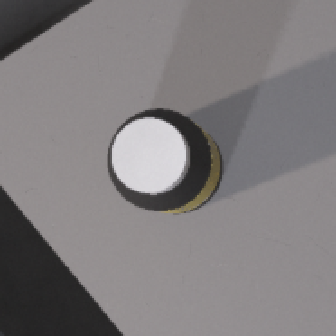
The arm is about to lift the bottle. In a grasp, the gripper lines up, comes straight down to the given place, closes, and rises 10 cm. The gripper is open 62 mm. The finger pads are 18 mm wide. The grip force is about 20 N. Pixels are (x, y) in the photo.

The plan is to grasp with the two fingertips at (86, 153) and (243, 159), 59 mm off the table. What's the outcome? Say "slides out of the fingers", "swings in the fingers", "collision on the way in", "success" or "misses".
success
